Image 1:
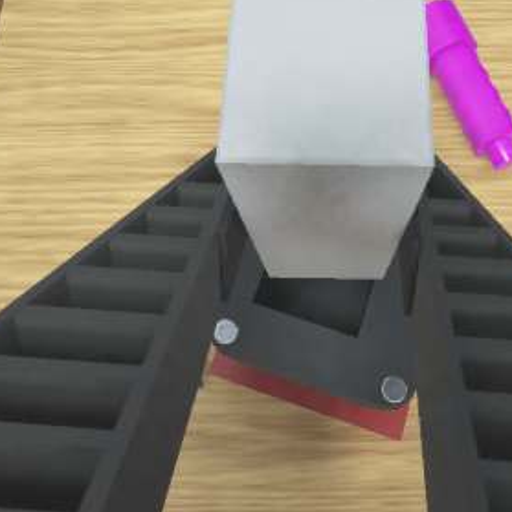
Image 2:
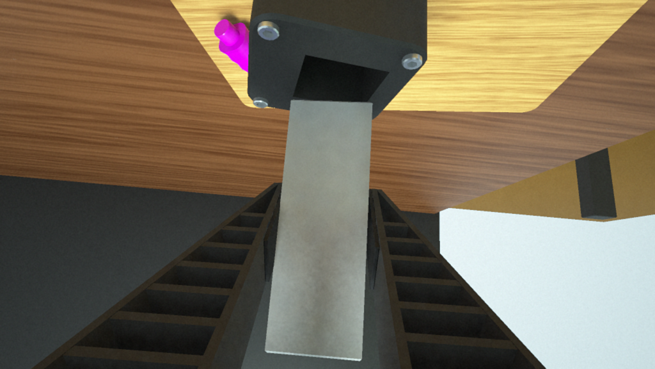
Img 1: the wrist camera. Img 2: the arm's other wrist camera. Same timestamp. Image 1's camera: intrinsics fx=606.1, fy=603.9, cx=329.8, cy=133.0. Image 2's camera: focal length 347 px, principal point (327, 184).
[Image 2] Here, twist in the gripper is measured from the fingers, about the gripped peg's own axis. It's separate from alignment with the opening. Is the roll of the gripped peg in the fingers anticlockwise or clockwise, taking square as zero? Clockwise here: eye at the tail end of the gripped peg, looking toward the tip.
anticlockwise
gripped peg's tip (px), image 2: (333, 117)
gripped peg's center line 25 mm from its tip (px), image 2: (328, 182)
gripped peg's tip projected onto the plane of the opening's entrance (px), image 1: (327, 232)
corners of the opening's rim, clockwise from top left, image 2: (305, 54), (389, 72), (361, 108), (292, 96)
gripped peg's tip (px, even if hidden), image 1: (327, 224)
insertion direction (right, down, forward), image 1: [0.00, 0.40, 0.92]

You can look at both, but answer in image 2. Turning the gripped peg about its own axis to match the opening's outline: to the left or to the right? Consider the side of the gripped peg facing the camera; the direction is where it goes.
right

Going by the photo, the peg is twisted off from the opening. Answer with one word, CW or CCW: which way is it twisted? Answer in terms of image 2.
CCW
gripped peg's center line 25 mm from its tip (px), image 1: (327, 193)
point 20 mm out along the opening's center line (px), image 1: (320, 249)
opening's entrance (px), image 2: (337, 85)
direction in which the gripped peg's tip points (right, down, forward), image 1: [0.00, 0.40, 0.92]
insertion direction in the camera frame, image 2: [0.07, -0.97, 0.24]

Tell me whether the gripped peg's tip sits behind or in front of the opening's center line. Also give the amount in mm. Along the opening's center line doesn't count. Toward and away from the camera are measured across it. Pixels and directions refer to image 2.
9.4 mm behind
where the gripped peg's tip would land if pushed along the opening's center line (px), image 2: (334, 98)
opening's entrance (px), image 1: (321, 267)
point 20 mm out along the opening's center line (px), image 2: (333, 138)

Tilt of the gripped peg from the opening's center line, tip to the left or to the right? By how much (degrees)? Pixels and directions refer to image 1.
0°

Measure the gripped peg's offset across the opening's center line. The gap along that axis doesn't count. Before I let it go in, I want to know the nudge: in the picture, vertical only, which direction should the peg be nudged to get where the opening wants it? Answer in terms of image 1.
Down

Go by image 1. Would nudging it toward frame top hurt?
Yes
